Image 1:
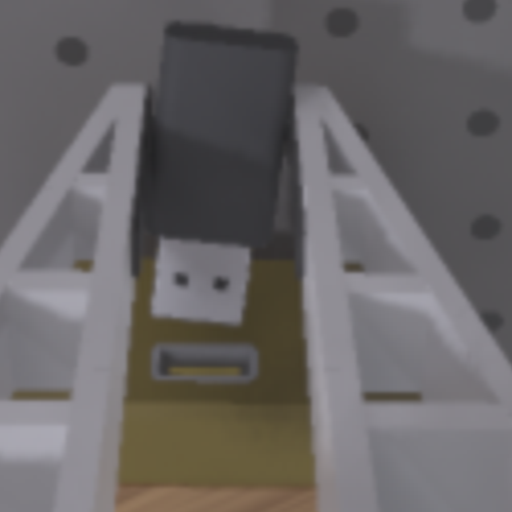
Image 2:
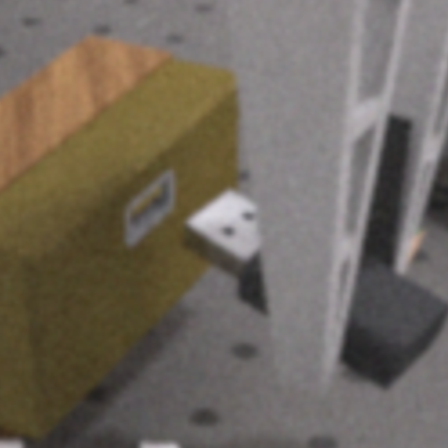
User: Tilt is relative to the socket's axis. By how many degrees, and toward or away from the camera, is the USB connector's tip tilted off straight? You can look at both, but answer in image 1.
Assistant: 14 degrees, toward the camera.
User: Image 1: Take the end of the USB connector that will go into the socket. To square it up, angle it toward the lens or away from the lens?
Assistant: Away from the lens
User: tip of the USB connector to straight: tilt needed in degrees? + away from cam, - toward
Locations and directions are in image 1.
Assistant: +14°
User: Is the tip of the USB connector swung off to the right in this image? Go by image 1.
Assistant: No.
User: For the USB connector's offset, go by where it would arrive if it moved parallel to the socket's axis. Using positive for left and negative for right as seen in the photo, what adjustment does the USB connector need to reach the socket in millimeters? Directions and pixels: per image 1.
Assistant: -1 mm
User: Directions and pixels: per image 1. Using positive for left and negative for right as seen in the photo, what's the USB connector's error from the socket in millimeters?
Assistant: +1 mm
